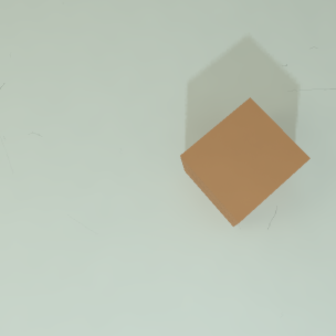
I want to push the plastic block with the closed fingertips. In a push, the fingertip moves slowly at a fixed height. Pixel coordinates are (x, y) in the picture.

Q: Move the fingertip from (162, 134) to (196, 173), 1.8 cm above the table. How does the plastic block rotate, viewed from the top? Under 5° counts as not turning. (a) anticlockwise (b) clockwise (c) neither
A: a
